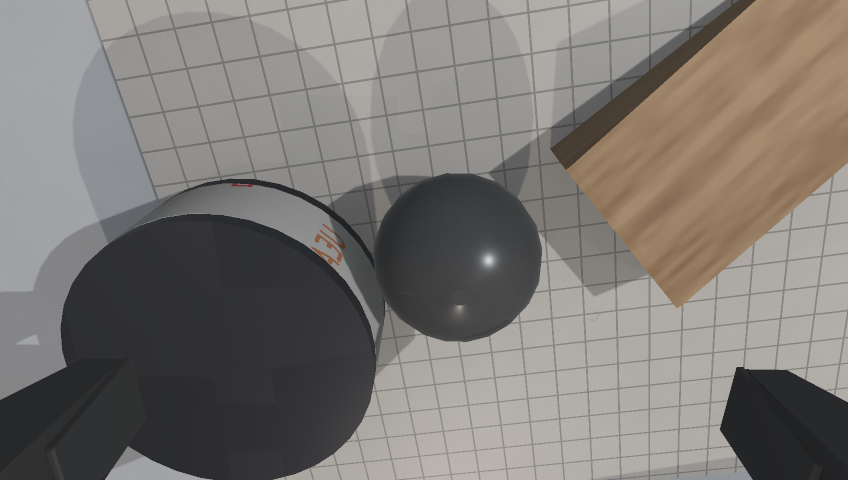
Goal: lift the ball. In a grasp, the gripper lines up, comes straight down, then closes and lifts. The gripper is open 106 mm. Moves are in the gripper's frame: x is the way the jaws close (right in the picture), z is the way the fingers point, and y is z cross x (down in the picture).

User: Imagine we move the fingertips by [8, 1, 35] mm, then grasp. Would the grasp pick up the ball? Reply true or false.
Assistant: false

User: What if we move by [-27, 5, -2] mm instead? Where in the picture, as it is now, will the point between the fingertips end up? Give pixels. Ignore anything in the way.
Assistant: [281, 422]

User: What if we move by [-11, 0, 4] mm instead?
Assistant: [371, 379]

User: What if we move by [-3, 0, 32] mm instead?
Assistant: [418, 304]

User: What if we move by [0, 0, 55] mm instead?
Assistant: [432, 261]

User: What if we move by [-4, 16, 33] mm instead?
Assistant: [414, 357]
